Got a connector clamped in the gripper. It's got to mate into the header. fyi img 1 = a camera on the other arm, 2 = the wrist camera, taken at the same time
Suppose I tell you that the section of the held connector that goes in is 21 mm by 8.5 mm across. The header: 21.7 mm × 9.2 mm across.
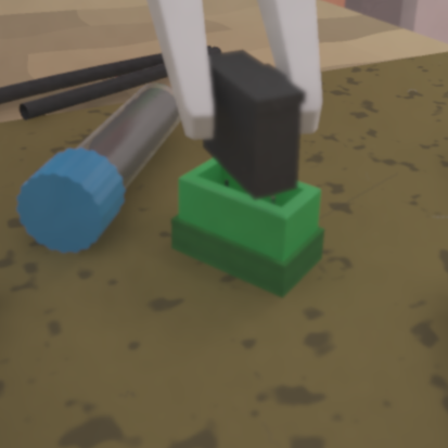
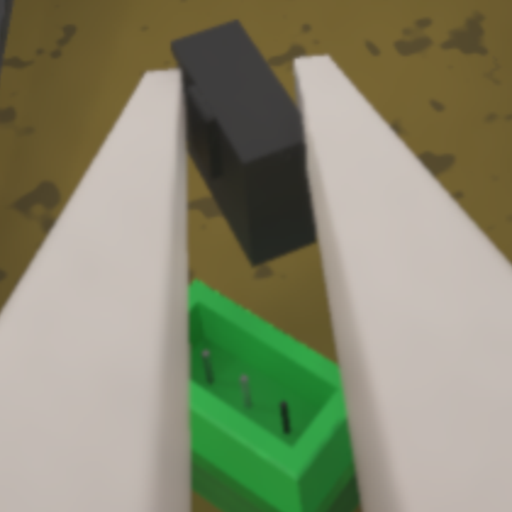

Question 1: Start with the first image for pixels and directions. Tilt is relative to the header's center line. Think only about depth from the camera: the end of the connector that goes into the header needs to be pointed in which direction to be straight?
Toward the camera

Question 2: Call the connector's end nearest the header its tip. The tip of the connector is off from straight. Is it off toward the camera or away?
away

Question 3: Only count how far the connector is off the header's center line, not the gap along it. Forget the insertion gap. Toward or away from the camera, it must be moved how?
Away from the camera

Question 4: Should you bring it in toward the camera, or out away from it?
Out away from it

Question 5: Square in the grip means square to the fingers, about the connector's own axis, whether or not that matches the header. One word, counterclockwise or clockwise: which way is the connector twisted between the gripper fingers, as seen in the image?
counterclockwise

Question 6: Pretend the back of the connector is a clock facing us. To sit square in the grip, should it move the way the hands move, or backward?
It should move the way the hands move, 20°.

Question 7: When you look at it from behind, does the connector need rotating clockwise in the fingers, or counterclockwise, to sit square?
clockwise

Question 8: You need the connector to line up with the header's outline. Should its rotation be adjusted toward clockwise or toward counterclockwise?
It should be adjusted toward counterclockwise.

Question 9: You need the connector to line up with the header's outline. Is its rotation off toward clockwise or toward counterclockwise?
It's off toward clockwise.
